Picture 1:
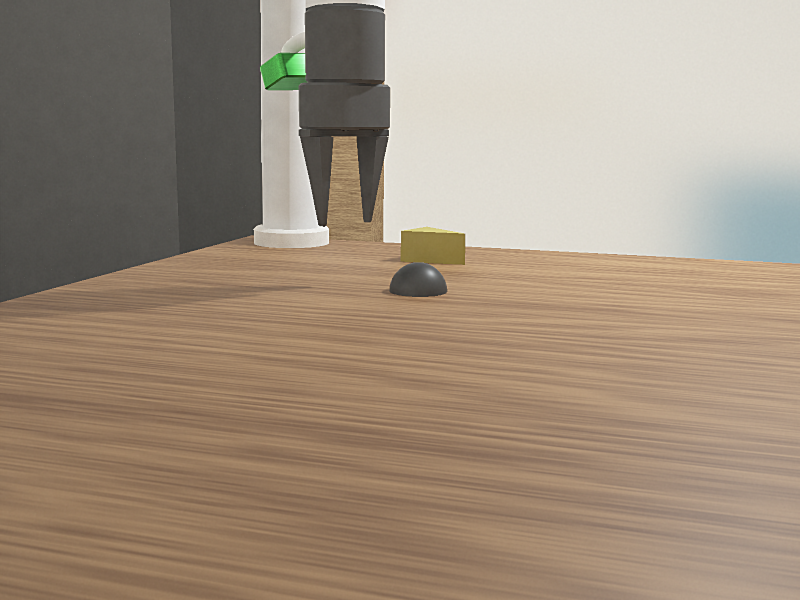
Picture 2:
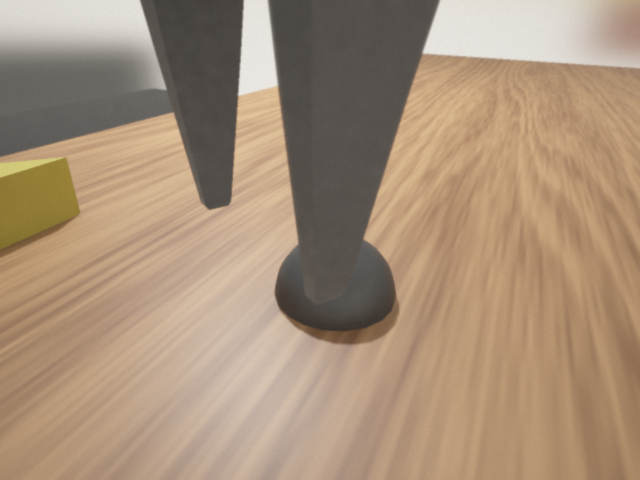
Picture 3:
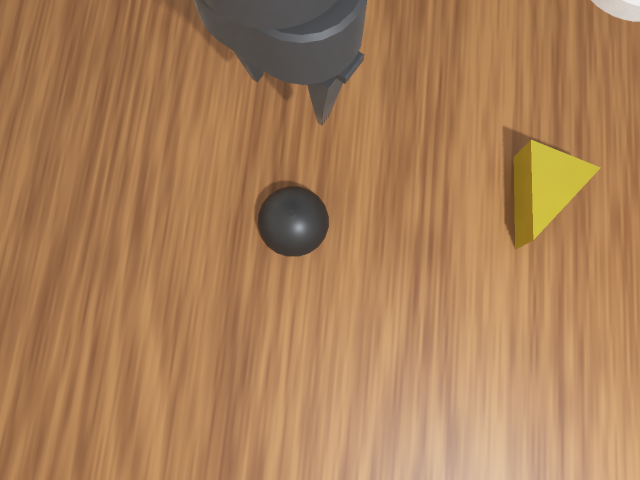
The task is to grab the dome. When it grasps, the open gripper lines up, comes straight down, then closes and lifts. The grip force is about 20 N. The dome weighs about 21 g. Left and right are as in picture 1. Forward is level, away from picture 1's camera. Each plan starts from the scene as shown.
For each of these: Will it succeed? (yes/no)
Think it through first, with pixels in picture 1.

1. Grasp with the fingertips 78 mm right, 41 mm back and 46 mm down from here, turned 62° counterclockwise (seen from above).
Open fingertips: (426, 279) and (442, 289)
Their height above the table: 11 mm
Way in: a finger hits the dome at (422, 263).
Answer: no

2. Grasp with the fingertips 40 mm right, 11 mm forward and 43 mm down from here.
Open fingertips: (370, 273) and (410, 267)
Their height above the table: 14 mm
Way in: clear.
Between the pads: nothing. They close 10 mm to the side of it.
Answer: no
